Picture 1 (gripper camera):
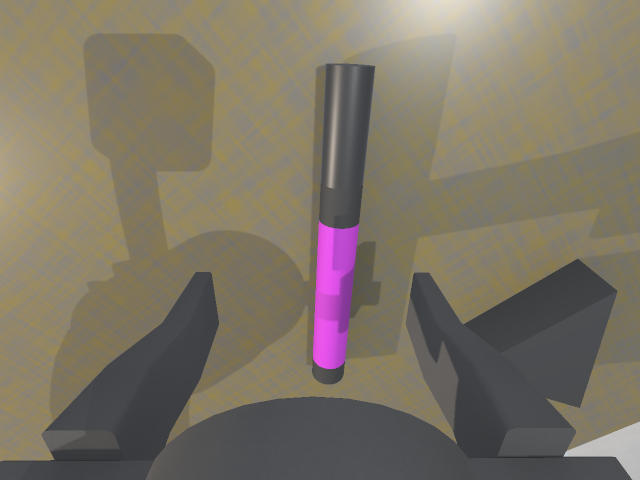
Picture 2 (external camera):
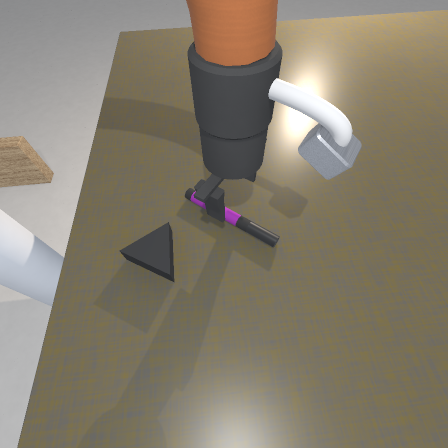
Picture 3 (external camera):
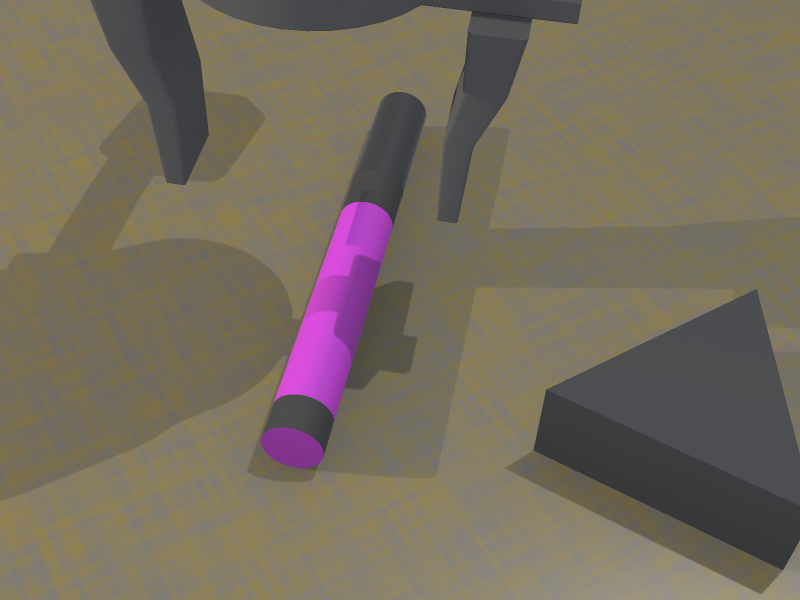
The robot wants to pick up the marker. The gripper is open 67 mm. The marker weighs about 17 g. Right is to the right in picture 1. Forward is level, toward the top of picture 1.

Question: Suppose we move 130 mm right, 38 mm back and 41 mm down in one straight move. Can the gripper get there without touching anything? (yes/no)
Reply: no

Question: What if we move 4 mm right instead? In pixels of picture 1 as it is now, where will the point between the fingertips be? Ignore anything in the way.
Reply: [325, 299]

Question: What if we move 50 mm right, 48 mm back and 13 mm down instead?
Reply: [426, 369]

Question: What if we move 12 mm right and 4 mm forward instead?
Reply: [348, 288]

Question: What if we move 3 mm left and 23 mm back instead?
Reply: [305, 348]
